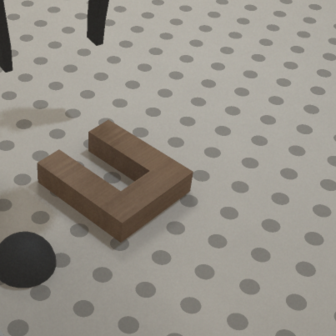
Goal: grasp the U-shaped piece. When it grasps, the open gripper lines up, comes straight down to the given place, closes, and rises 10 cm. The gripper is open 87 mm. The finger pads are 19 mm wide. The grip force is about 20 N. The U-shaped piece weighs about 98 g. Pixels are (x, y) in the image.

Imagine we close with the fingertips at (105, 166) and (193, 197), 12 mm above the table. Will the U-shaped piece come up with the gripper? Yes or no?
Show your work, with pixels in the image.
Way in: clear.
The fingers overlap it by 12 mm from their tips.
Width at the pads: 58 mm
Once gripped, the pads press on it about 15° from head-on.
Weight: about 98 g
Center of mass: (119, 180), 33 mm horizontally from the middle of where it's gripped
The pads can hold that.
Answer: Yes
